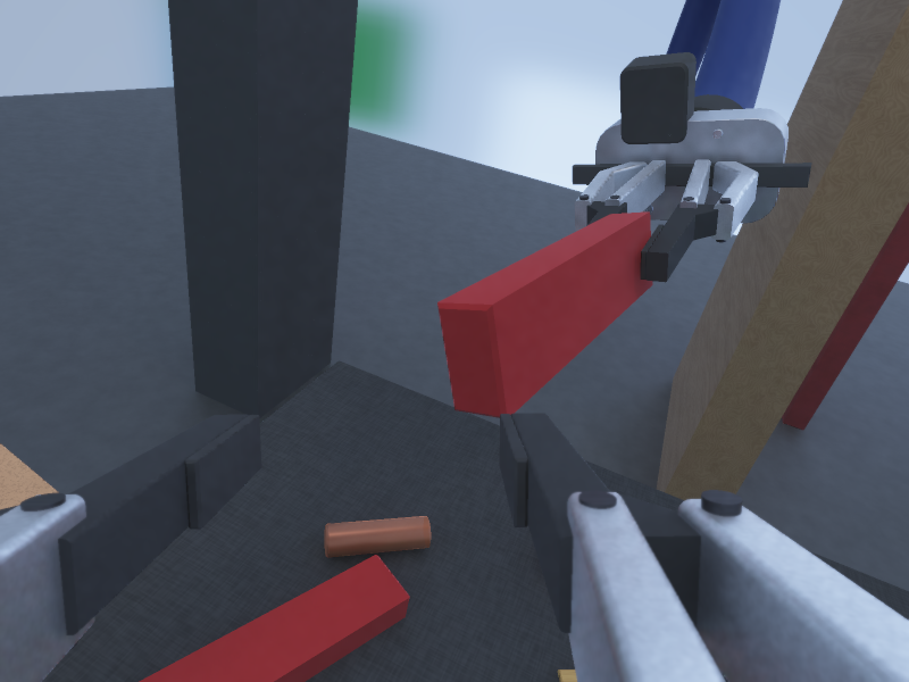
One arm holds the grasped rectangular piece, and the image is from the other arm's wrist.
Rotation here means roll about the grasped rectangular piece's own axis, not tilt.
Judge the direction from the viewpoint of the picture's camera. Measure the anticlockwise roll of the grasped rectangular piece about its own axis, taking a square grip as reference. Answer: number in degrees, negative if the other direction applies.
6
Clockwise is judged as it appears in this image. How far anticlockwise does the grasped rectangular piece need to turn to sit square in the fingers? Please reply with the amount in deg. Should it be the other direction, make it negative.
-6
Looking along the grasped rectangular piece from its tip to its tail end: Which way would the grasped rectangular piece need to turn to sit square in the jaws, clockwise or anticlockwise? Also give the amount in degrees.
6 degrees clockwise
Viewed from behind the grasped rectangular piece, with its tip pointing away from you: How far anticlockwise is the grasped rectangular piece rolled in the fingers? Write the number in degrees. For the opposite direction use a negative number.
-6
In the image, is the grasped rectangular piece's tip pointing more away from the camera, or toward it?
Toward
